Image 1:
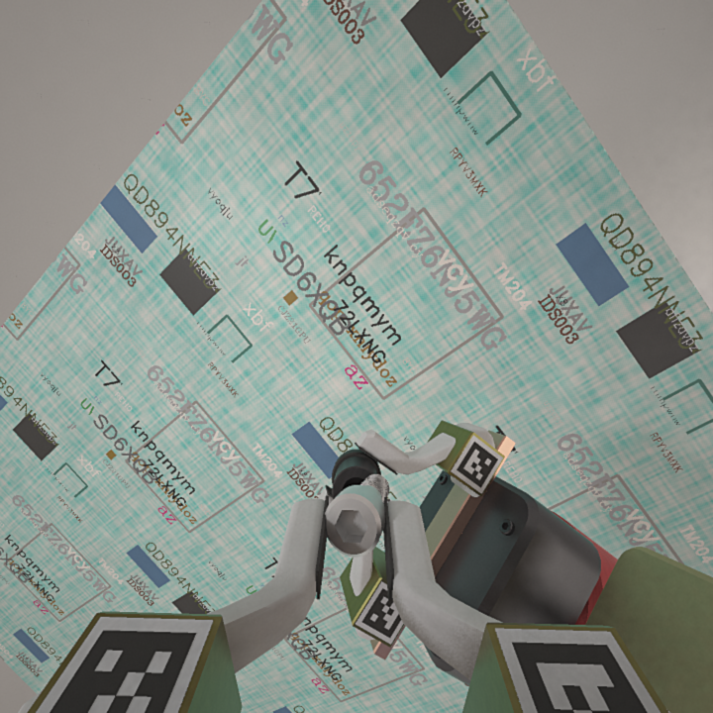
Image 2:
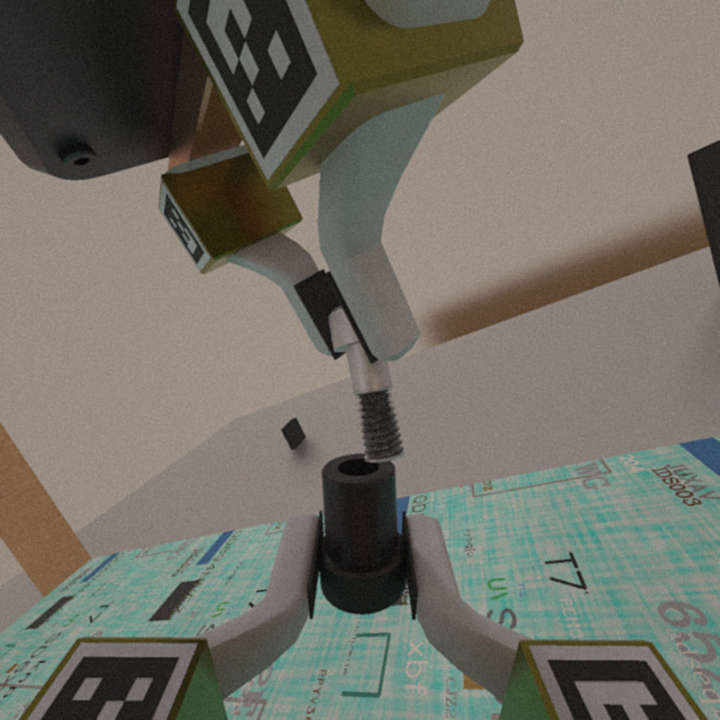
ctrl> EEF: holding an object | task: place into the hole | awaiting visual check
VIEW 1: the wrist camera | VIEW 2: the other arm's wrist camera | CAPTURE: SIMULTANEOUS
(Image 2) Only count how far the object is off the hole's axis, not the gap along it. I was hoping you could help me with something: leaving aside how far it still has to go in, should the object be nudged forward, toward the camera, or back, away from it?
back
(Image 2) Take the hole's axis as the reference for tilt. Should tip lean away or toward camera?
away
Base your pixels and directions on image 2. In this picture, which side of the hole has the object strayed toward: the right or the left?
It has strayed toward the right.
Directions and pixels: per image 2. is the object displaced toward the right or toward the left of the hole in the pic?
toward the right
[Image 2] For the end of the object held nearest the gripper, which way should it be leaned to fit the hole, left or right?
right
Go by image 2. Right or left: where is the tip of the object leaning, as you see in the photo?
right
